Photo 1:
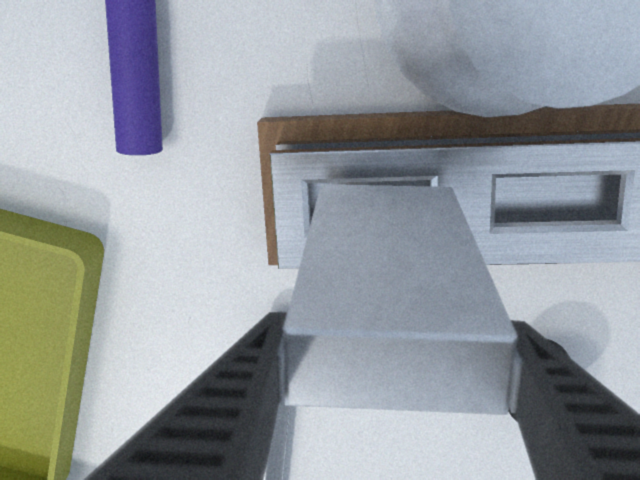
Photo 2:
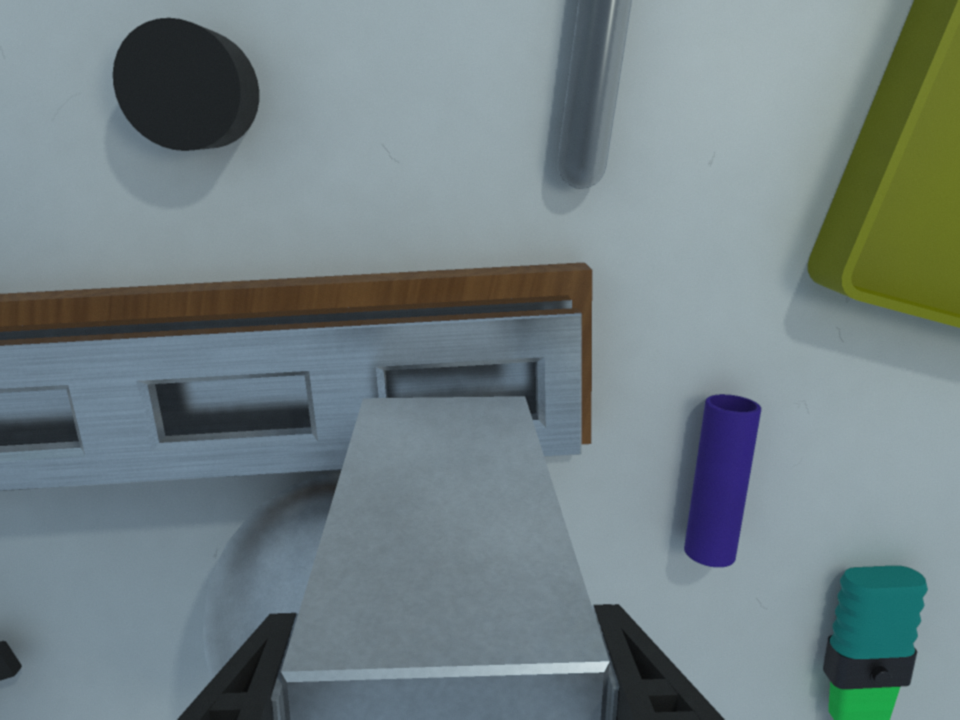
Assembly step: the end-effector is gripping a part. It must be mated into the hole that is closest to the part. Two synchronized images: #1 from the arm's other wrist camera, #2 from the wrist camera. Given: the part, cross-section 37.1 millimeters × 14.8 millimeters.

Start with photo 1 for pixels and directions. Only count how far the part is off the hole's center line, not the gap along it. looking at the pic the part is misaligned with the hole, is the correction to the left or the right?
to the left
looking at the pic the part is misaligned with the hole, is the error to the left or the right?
to the right
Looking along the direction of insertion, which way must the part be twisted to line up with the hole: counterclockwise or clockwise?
counterclockwise
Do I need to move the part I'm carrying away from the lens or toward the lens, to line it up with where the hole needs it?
I need to move it away from the lens.
